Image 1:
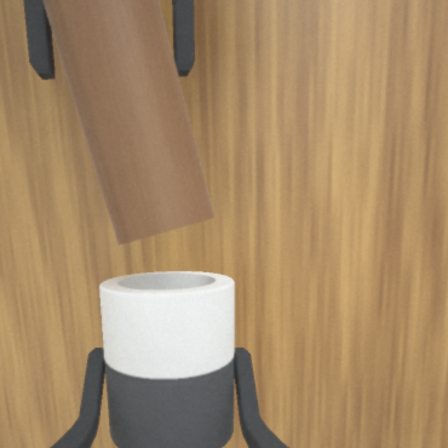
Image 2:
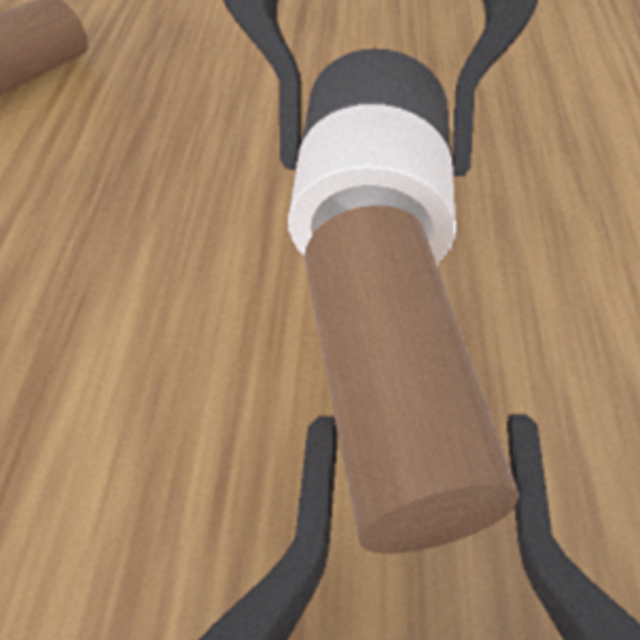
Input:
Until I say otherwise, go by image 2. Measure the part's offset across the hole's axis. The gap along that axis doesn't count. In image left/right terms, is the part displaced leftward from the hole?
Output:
Yes
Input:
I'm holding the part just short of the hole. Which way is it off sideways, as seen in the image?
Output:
Left.
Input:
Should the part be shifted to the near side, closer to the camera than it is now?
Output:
No
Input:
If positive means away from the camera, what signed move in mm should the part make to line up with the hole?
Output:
+7.8 mm
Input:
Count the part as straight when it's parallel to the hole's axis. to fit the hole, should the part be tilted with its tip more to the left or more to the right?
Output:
right
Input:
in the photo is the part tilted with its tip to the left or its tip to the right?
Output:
left
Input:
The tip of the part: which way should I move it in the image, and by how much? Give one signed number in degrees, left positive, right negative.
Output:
-14°
